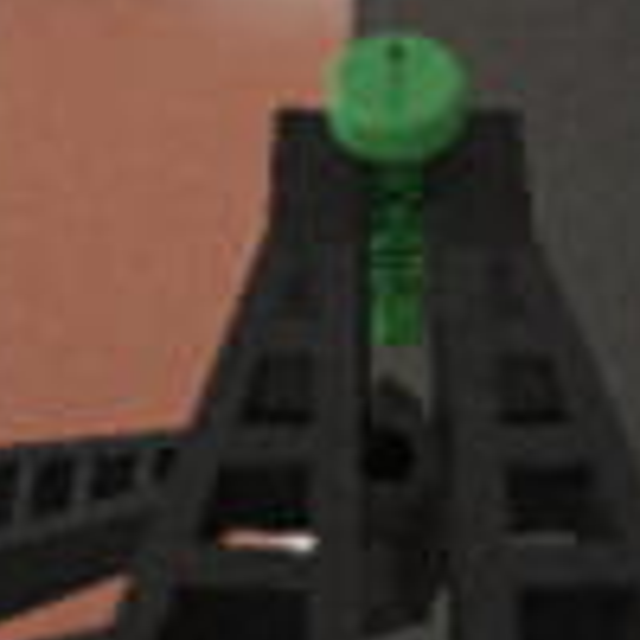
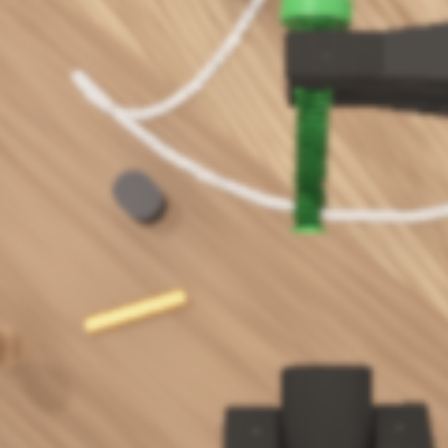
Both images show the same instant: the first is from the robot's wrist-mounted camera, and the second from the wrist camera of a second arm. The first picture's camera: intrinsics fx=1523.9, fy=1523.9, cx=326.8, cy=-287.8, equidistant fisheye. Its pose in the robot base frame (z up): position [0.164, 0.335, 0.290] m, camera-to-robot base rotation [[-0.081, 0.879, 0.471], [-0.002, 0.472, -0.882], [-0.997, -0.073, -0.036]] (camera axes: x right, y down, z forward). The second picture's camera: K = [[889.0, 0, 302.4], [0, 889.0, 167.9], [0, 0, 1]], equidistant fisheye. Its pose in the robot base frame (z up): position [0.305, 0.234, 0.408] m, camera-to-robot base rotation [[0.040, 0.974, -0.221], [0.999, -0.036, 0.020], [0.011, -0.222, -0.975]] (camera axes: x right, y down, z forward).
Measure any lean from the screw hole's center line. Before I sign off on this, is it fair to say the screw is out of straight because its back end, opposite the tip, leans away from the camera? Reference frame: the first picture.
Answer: No

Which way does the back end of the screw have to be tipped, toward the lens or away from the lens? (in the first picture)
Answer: Away from the lens

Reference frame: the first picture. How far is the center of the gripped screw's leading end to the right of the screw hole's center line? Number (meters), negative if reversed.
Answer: 0.0000

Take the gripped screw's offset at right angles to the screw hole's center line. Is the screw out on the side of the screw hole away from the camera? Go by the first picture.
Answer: Yes

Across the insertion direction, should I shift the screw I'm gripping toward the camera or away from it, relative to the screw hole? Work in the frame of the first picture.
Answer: I should shift it toward the camera.

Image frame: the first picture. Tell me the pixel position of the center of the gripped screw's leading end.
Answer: (397, 327)

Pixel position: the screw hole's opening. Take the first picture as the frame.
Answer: (388, 455)

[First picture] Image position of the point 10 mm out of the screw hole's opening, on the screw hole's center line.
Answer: (392, 406)

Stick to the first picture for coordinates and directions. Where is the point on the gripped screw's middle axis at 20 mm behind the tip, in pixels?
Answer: (397, 205)

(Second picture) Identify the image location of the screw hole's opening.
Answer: (326, 366)

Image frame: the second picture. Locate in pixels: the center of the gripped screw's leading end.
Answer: (308, 232)

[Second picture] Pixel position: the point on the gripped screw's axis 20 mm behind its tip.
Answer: (313, 103)

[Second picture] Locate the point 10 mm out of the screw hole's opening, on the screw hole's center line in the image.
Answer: (326, 301)

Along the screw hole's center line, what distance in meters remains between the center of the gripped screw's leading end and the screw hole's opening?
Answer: 0.0205 m

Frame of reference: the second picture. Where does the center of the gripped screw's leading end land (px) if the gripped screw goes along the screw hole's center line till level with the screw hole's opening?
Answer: (309, 366)

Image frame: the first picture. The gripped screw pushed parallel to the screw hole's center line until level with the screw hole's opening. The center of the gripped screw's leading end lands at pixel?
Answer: (390, 435)

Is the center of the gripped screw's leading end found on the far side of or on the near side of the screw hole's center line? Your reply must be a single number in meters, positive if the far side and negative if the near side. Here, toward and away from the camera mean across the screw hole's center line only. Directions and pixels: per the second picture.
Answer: 0.0001

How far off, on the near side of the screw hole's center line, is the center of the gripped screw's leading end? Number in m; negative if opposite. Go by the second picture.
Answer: -0.0001
